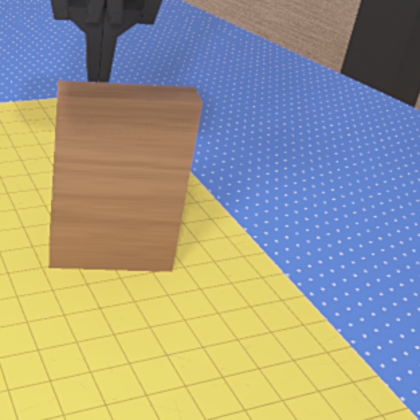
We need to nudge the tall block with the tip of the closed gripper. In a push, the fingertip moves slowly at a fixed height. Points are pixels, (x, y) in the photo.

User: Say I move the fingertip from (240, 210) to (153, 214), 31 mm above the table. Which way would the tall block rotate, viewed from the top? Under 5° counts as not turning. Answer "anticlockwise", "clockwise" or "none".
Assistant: none
